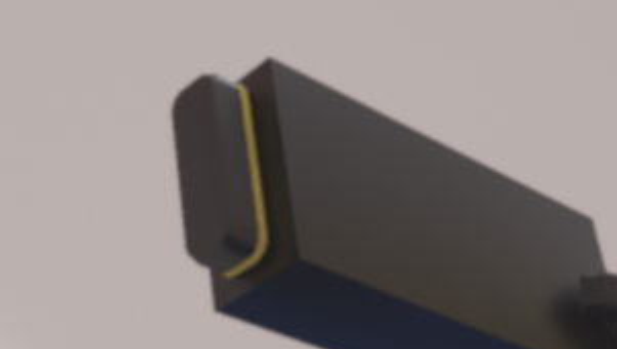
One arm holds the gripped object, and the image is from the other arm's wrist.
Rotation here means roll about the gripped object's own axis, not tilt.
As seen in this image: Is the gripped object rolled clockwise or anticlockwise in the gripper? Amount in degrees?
Anticlockwise, 18°
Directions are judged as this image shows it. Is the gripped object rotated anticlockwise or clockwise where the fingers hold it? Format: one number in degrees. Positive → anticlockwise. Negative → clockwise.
18
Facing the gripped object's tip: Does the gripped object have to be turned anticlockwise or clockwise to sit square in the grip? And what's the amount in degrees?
Clockwise, 18°
